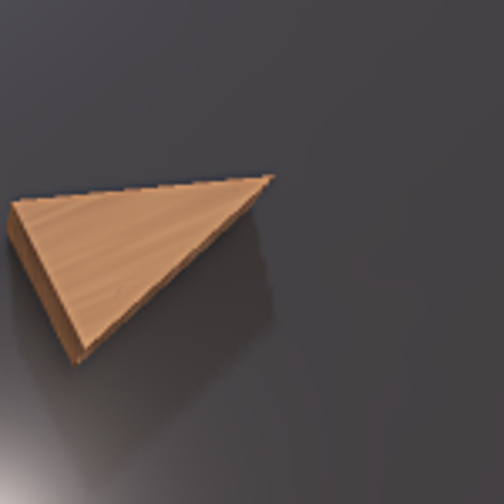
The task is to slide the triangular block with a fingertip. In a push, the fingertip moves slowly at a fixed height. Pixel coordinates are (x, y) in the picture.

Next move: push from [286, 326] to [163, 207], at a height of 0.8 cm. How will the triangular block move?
It slides, and turns counterclockwise by about 40° (seen from above).
